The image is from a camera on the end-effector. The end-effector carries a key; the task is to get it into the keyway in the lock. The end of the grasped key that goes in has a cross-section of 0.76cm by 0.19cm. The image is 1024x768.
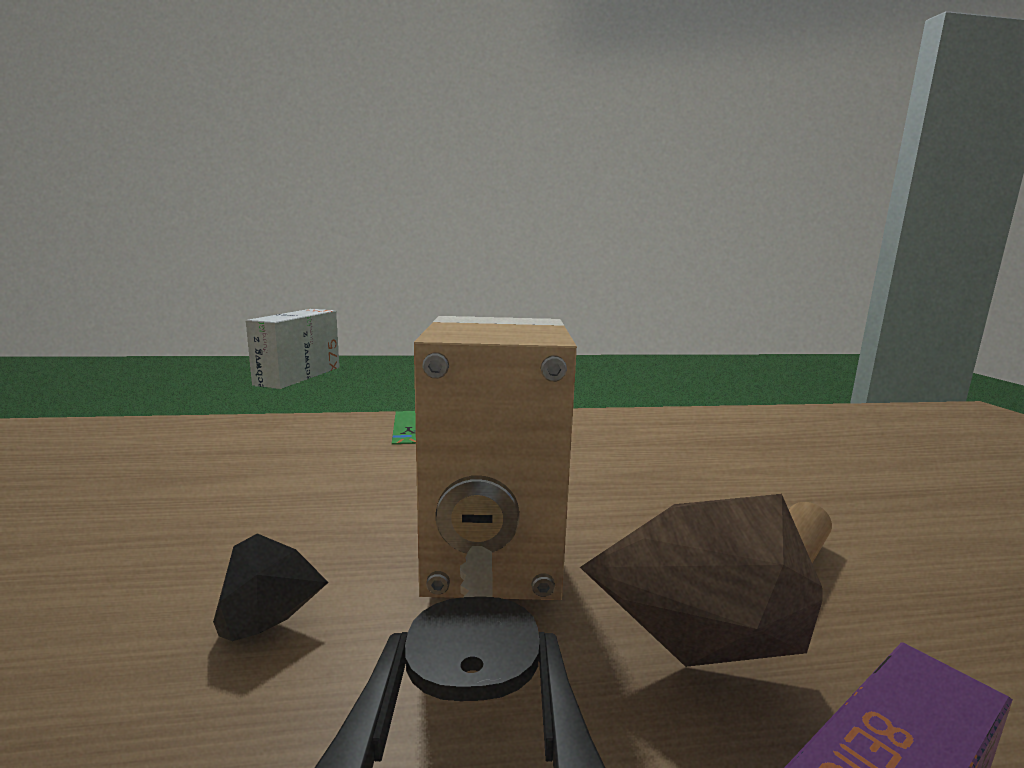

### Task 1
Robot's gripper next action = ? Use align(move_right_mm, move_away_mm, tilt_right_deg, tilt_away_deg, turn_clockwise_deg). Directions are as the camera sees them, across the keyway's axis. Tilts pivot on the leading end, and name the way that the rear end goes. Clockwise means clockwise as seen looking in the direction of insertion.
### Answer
align(-0.8, -4.2, -2, 3, 2)
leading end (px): (476, 549)
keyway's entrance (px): (477, 518)
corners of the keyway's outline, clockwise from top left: (461, 514), (492, 515), (492, 523), (461, 522)
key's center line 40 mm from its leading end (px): (472, 664)
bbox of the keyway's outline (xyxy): [461, 514, 492, 523]

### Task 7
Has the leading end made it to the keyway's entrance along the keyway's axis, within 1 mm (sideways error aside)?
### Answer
no
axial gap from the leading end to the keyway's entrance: 7.5 mm
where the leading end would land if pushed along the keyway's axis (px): (478, 533)
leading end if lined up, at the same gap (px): (475, 533)
